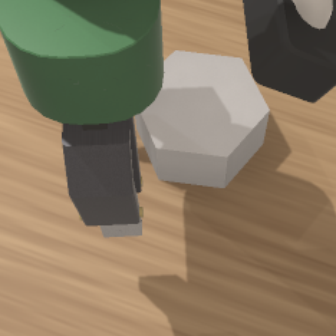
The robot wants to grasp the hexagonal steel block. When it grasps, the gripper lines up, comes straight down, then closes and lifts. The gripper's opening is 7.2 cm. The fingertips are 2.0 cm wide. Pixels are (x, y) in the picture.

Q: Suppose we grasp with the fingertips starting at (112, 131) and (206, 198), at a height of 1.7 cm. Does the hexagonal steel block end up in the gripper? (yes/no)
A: no
